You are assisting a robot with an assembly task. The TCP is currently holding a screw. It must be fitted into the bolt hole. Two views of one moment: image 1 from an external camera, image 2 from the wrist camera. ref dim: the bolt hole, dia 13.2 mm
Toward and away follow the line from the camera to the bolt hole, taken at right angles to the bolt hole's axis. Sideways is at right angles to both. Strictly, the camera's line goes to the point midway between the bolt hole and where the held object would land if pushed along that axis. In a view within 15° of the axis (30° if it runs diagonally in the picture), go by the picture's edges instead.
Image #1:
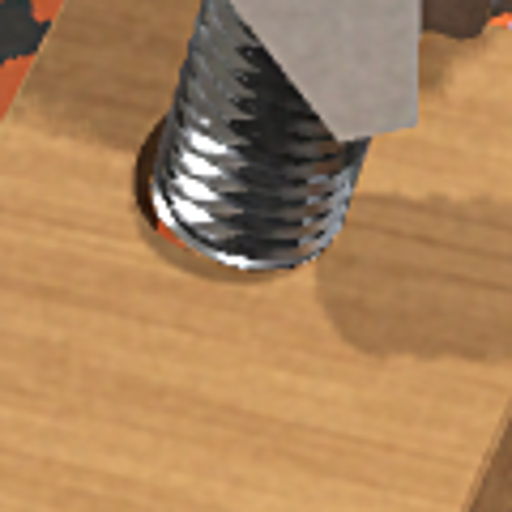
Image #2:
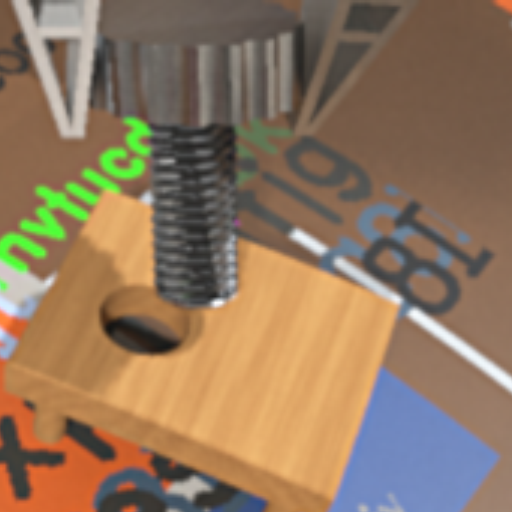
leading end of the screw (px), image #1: (245, 203)
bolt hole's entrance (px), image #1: (240, 168)
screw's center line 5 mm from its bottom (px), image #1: (263, 148)
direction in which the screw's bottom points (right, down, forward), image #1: [-0.34, 0.66, 0.68]
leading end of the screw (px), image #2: (195, 291)
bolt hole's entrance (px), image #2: (144, 319)
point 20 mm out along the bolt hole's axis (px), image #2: (161, 223)
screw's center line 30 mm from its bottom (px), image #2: (190, 88)
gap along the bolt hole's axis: 5 mm
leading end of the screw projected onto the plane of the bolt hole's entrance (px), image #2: (189, 315)
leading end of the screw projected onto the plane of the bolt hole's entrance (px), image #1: (262, 253)
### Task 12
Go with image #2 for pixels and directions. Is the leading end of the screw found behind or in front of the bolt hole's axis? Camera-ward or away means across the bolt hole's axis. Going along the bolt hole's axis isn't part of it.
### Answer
behind
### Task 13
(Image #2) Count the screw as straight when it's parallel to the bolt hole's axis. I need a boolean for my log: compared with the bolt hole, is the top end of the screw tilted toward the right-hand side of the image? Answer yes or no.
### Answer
no
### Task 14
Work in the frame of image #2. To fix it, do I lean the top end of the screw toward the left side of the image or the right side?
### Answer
Right side
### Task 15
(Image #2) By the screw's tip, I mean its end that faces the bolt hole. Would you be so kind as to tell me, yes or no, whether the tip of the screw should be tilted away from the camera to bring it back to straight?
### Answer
Yes
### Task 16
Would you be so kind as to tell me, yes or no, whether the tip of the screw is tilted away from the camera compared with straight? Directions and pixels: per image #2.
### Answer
No
